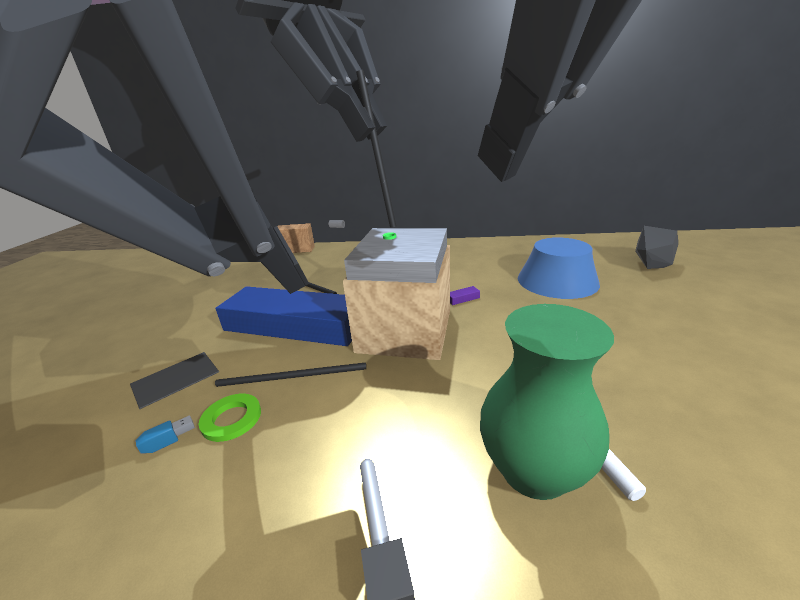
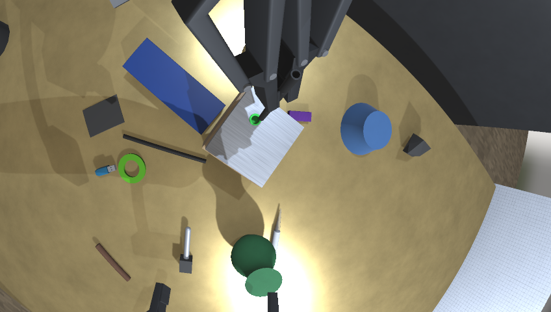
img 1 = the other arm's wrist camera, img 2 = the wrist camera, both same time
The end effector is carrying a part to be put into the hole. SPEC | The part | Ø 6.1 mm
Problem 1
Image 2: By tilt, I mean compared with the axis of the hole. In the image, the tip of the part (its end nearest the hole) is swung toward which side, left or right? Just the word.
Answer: right

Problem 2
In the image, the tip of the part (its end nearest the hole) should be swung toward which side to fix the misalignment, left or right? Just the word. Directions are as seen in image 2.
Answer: left

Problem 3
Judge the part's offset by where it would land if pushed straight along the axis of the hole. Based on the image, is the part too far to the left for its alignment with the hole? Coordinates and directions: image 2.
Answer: No

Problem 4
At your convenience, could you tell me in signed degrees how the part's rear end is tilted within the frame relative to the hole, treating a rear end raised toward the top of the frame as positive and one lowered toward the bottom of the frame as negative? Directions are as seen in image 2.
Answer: +10°
